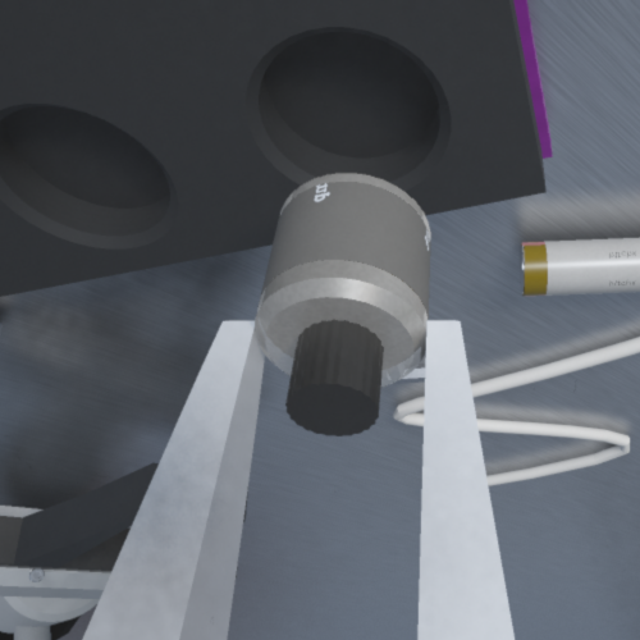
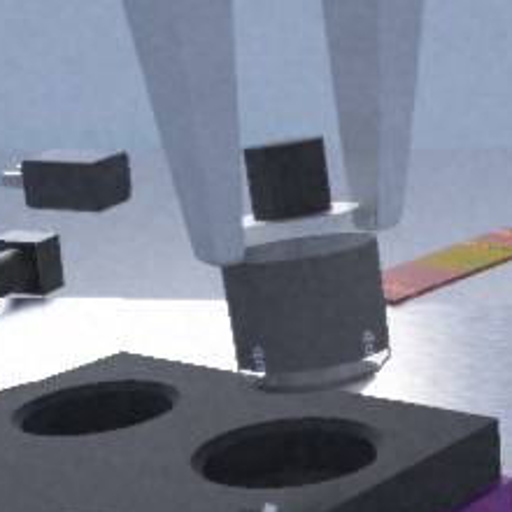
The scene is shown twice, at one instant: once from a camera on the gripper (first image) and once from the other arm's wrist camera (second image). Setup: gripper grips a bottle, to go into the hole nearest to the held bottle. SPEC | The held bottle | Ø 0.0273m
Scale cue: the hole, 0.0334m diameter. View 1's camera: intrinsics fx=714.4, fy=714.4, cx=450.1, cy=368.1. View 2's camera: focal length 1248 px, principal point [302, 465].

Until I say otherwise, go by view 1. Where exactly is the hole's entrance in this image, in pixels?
[349, 123]

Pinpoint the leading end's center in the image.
[356, 228]

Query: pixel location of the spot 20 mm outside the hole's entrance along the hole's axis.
[340, 199]

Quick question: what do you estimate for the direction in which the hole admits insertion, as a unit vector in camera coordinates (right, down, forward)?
[0.00, -0.83, 0.56]

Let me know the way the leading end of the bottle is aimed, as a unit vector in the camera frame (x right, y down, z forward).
[0.00, -0.78, 0.62]

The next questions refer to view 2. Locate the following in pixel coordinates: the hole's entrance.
[288, 450]

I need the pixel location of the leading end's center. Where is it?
[316, 375]

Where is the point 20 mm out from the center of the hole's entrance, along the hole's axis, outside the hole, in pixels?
[277, 348]

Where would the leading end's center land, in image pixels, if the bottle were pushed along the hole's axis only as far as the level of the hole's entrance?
[324, 462]

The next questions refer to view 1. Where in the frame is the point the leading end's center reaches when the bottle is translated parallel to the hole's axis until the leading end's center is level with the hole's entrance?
[362, 168]

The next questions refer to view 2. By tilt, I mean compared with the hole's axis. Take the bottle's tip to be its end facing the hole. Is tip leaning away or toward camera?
toward

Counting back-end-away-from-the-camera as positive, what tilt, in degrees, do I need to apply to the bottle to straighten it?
-4 degrees

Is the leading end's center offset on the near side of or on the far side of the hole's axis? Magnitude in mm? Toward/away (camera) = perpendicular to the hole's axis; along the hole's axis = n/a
8.0 mm to the near side

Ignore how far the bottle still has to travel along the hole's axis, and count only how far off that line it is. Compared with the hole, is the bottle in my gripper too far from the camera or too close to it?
It's too close to the camera.

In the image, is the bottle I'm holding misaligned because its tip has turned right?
Yes

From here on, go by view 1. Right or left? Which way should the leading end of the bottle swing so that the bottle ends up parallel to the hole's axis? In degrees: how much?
1° left
